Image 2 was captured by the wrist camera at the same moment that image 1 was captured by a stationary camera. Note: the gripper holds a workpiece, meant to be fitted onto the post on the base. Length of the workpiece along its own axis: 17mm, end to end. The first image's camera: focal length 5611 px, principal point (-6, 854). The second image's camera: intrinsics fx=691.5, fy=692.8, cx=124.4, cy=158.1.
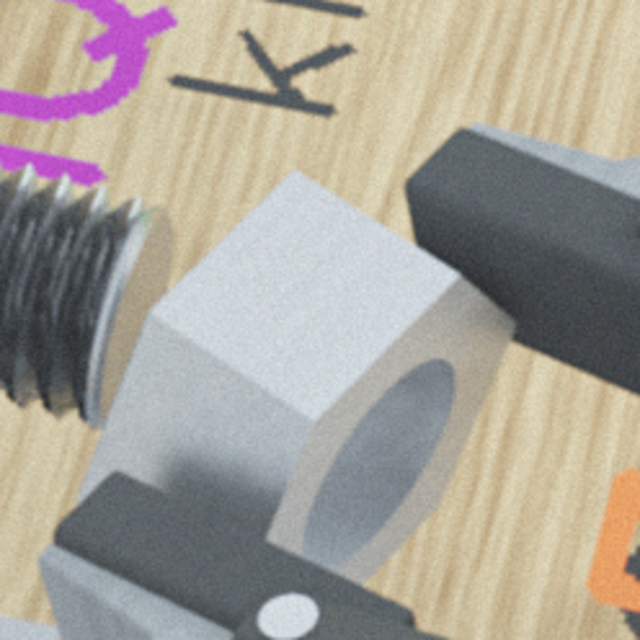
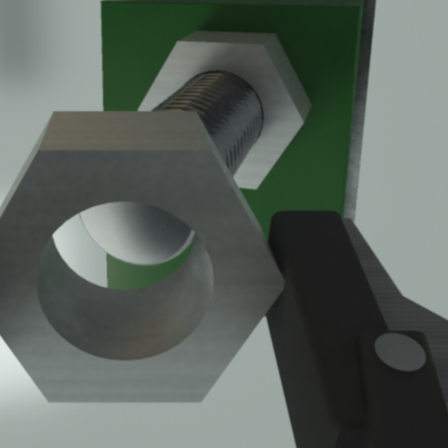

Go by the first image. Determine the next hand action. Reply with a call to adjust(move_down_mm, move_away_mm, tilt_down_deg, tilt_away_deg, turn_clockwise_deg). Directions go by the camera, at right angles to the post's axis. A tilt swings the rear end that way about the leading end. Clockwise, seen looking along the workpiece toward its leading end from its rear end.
adjust(-1.2, 0.2, -16, 12, 0)
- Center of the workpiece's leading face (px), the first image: (217, 358)
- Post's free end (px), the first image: (137, 320)
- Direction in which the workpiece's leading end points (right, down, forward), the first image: [-0.76, -0.54, 0.35]
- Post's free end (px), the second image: (134, 207)
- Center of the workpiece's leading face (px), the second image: (124, 224)
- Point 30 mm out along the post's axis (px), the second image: (44, 306)
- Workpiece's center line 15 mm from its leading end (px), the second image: (124, 276)
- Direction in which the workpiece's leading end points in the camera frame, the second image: [0.00, -0.31, 0.95]
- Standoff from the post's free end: 7.3 mm
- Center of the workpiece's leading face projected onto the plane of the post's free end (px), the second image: (141, 205)
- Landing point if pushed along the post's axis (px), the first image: (133, 334)
